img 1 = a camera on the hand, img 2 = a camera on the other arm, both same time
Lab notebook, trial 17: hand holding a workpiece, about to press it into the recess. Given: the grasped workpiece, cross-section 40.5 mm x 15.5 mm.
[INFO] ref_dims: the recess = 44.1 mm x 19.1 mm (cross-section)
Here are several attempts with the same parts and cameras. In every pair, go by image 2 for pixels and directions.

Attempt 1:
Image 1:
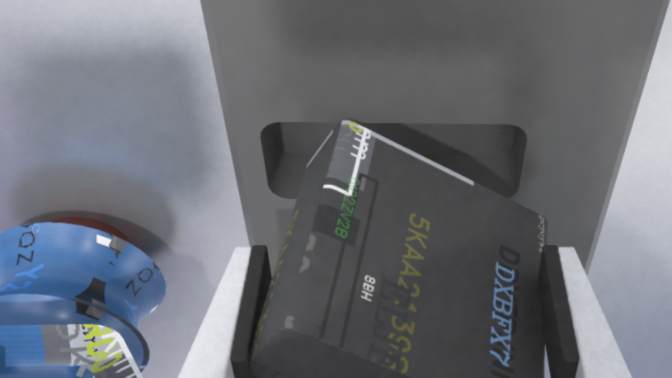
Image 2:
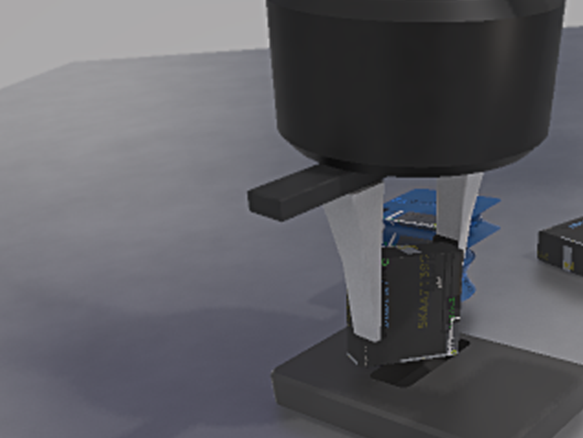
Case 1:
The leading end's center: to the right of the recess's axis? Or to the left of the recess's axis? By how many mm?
left, 7 mm

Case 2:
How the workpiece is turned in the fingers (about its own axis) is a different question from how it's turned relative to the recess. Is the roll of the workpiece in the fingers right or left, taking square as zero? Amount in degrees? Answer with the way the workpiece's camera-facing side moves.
left, 29 deg

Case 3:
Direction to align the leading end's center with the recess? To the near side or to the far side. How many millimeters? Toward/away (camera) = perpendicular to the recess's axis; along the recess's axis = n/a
far side, 2 mm

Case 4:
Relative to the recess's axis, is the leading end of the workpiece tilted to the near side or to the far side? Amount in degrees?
near side, 6 deg

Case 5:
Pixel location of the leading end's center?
x=403, y=354

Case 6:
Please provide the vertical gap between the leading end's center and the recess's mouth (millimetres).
4 mm

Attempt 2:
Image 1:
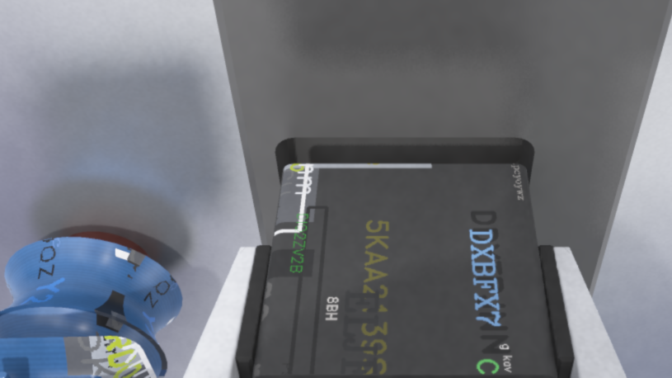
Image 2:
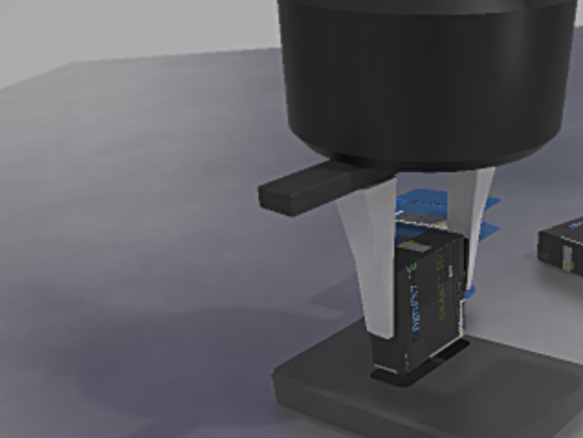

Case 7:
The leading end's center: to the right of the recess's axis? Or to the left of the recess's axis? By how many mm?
0 mm

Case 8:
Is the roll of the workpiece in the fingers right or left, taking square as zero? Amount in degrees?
0 deg

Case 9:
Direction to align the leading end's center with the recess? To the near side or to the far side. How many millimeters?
0 mm

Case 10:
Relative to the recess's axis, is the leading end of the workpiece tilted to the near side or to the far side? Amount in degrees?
0 deg

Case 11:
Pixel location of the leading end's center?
x=420, y=348

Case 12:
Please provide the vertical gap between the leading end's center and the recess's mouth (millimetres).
4 mm

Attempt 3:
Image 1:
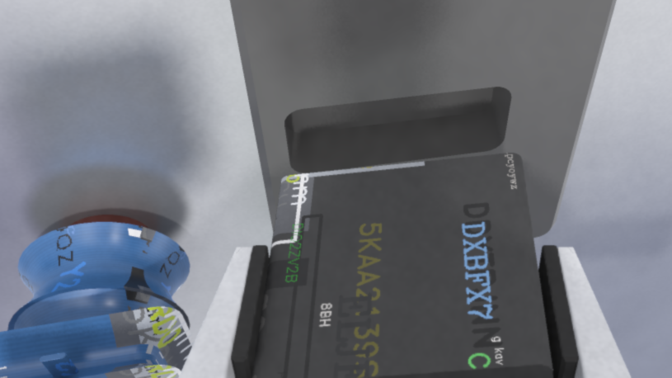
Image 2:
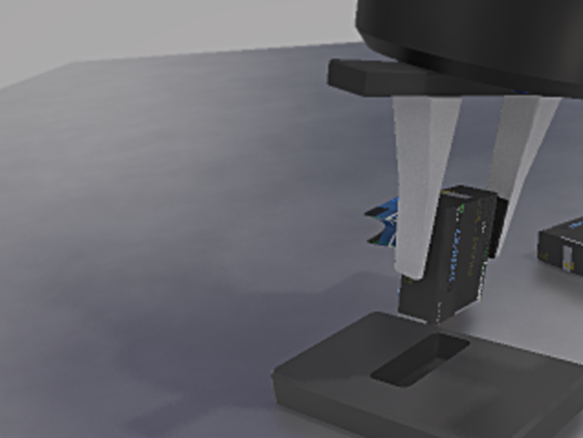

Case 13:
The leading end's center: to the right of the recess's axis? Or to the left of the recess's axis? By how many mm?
right, 8 mm

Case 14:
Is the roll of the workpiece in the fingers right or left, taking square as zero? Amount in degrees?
right, 8 deg

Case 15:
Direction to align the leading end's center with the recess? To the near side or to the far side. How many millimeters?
far side, 3 mm

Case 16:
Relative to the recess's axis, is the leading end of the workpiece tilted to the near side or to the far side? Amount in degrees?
near side, 5 deg

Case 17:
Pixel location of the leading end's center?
x=441, y=306

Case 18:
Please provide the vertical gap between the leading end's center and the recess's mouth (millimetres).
22 mm

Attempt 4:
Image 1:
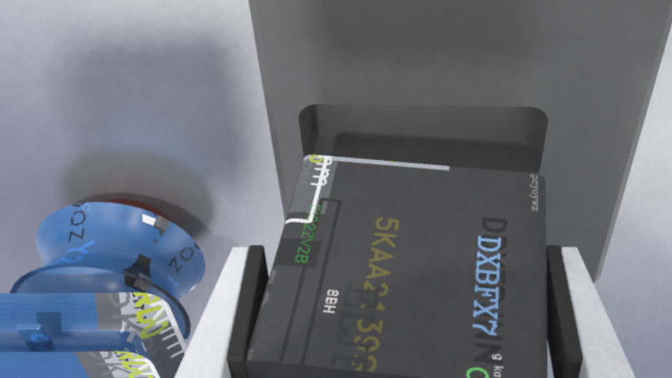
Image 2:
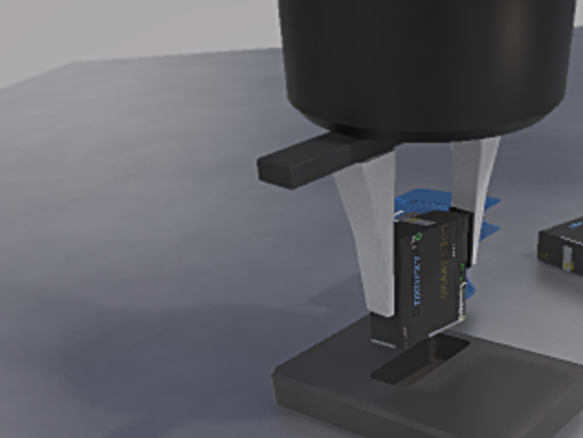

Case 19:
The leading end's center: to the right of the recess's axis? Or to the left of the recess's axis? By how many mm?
0 mm

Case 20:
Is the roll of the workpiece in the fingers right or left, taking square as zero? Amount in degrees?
0 deg

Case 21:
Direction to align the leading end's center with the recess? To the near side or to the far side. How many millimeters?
0 mm

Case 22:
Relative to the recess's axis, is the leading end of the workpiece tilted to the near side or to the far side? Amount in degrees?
near side, 5 deg

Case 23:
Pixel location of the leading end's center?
x=419, y=329

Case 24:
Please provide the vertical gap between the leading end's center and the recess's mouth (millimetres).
12 mm

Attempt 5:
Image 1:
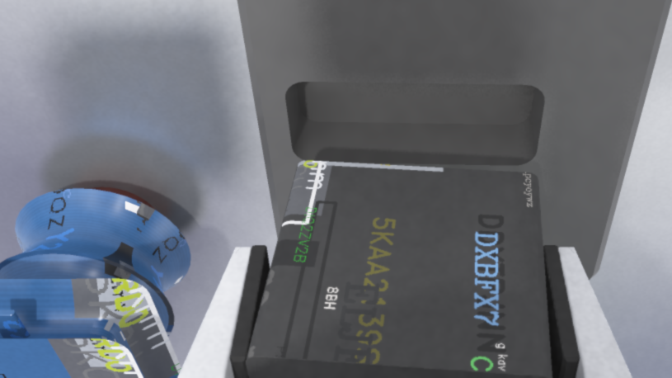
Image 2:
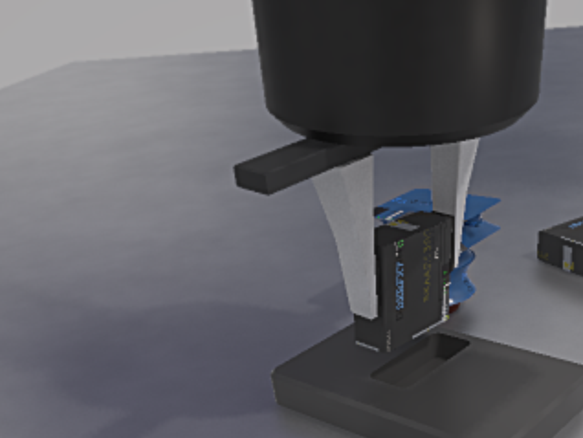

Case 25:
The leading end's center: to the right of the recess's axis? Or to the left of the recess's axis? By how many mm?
left, 6 mm

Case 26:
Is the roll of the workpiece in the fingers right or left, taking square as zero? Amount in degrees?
0 deg

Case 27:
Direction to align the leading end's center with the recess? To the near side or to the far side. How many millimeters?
near side, 4 mm

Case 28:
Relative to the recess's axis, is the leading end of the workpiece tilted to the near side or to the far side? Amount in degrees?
near side, 1 deg

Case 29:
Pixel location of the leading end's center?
x=403, y=329

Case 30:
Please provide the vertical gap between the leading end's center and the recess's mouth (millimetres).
10 mm

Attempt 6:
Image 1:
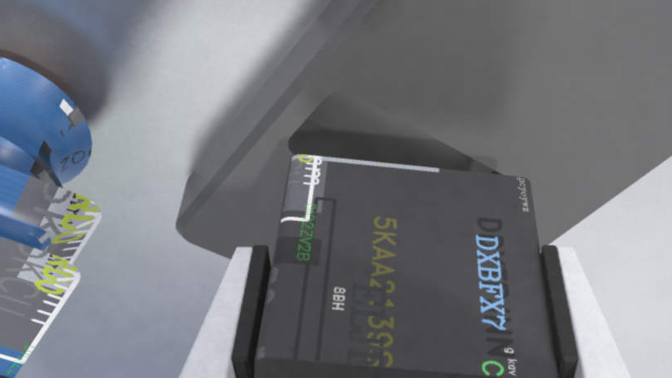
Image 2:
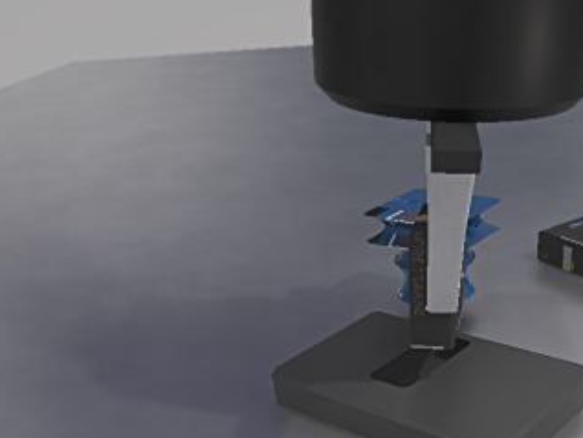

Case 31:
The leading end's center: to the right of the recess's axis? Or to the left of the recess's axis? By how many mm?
right, 7 mm

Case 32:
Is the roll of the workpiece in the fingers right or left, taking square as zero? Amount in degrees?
left, 7 deg

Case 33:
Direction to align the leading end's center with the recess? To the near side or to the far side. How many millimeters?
0 mm

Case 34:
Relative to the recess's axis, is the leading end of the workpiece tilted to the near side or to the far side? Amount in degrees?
near side, 1 deg

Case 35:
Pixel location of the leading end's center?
x=437, y=325

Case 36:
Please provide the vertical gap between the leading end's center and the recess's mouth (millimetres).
13 mm
